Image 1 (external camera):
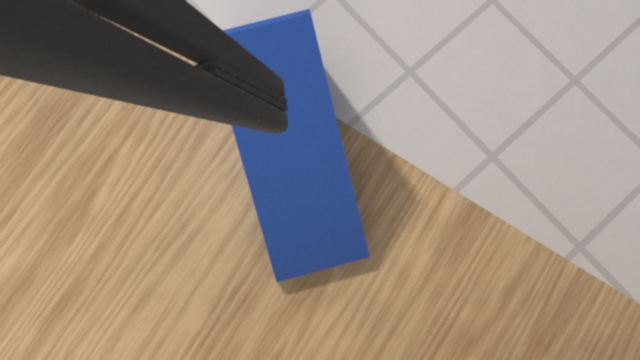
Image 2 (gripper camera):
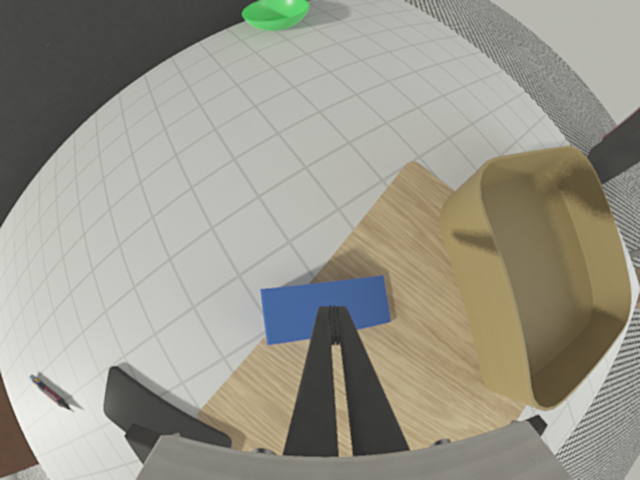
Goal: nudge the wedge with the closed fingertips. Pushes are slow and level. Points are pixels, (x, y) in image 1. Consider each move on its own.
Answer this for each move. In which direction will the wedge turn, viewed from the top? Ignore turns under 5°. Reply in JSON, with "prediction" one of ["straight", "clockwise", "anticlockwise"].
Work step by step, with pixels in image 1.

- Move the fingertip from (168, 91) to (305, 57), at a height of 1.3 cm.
Center of mass: (285, 124)
Looking along the push, its line passes 2.7 cm left of the center of mass.
Pushing on the left turns it clockwise.
Answer: {"prediction": "clockwise"}

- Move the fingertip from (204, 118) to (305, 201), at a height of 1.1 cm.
Center of mass: (285, 124)
Looking along the push, its line passes 2.0 cm right of the center of mass.
Pushing on the right turns it counterclockwise.
Answer: {"prediction": "anticlockwise"}

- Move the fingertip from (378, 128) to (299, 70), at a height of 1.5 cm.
Center of mass: (285, 124)
Looking along the push, its line passes 2.2 cm right of the center of mass.
Pushing on the right turns it counterclockwise.
Answer: {"prediction": "anticlockwise"}
